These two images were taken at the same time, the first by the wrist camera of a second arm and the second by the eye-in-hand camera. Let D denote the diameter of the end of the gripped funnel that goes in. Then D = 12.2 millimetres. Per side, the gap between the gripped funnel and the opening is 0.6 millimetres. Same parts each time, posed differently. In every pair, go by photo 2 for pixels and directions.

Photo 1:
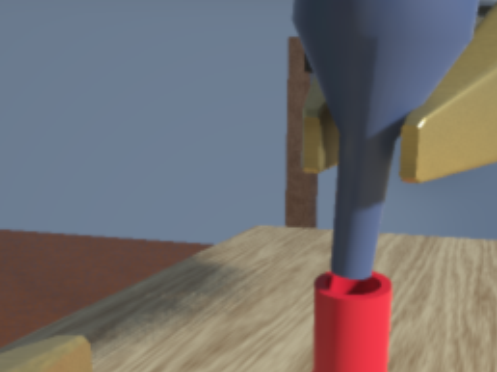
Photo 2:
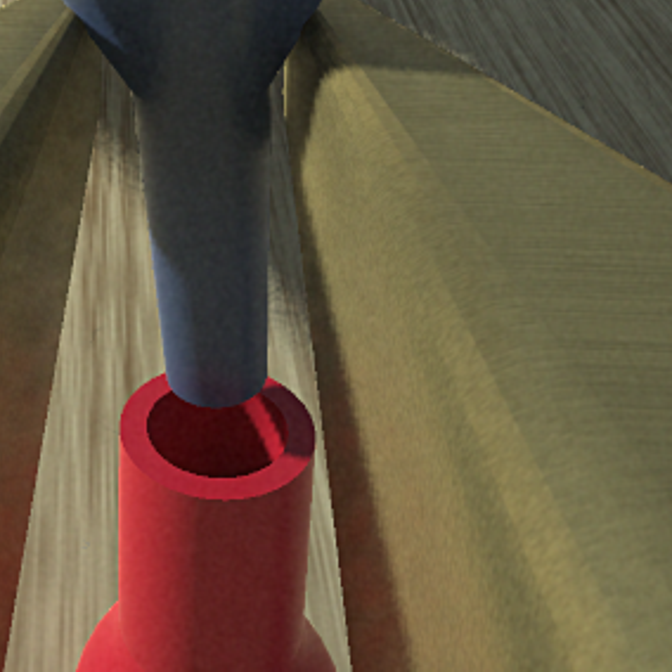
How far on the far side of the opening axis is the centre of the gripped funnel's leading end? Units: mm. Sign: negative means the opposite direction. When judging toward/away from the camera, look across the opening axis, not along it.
2.7

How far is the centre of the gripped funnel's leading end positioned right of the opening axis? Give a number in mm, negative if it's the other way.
-0.2

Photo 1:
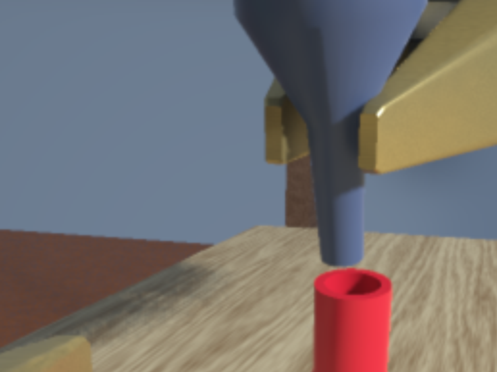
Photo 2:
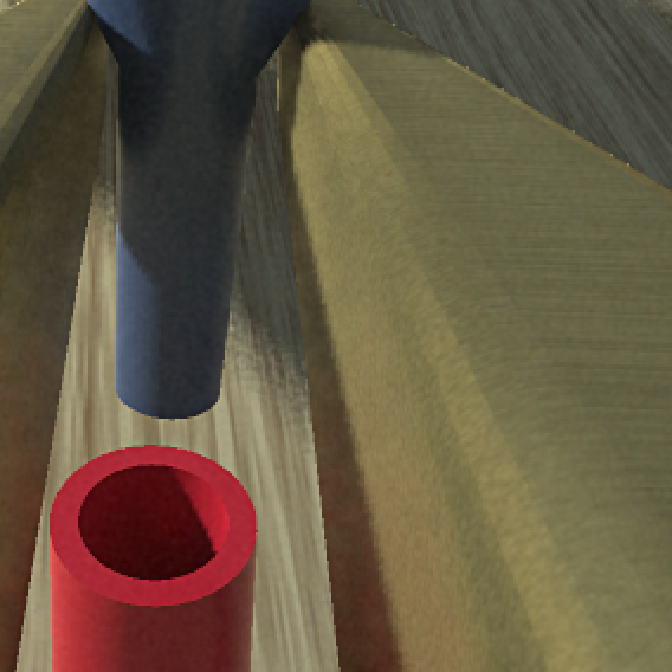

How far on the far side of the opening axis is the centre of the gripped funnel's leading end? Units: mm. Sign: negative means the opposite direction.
6.5

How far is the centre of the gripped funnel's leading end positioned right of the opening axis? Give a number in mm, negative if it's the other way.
1.1

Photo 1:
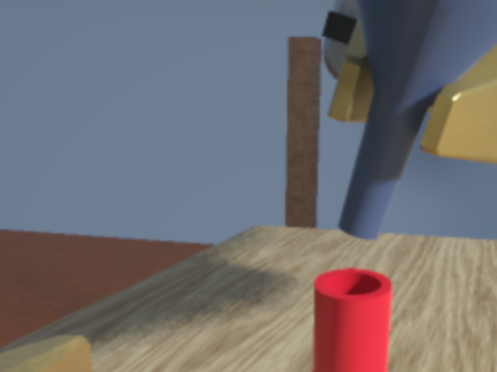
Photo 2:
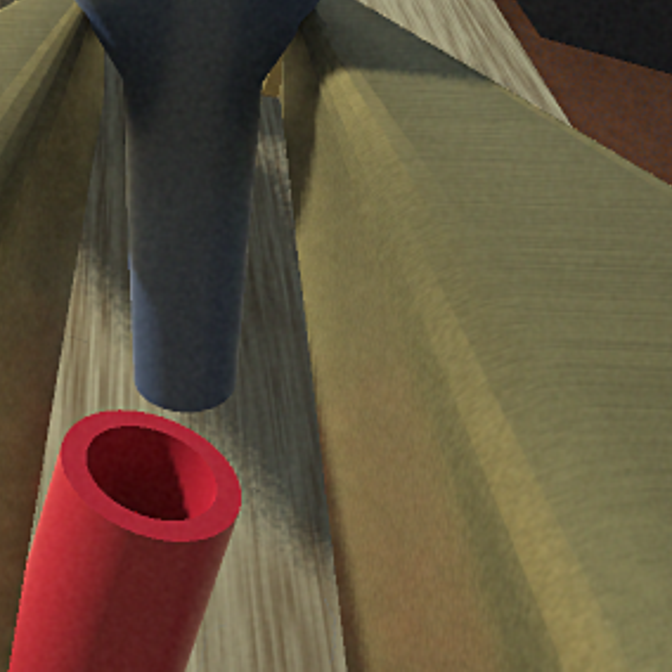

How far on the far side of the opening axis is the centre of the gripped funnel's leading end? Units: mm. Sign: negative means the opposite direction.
-2.4

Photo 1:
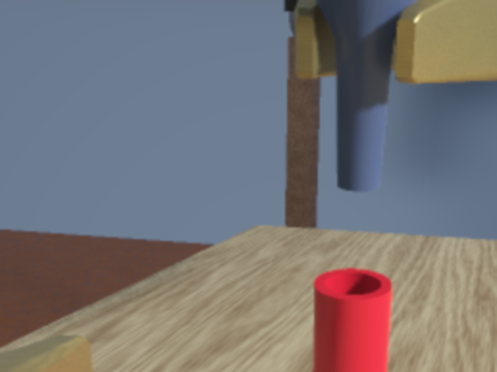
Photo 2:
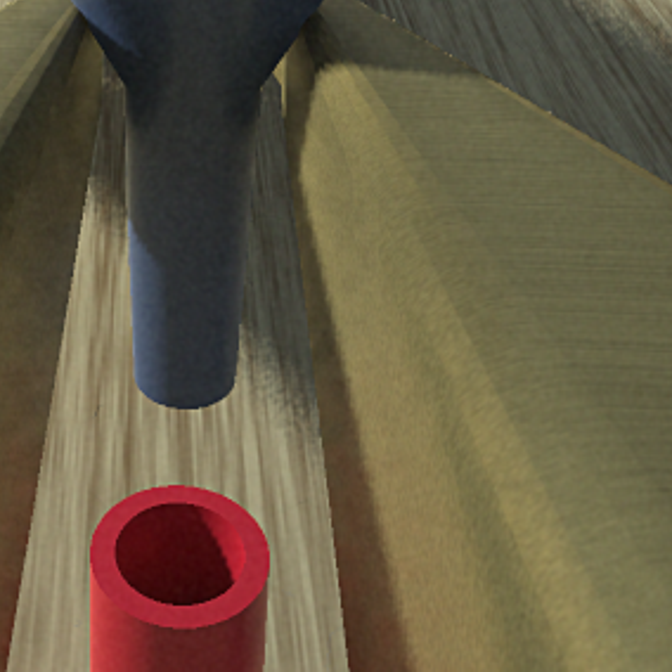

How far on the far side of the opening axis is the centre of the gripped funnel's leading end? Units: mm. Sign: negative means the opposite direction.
-2.0

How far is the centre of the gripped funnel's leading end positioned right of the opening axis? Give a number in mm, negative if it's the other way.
0.1
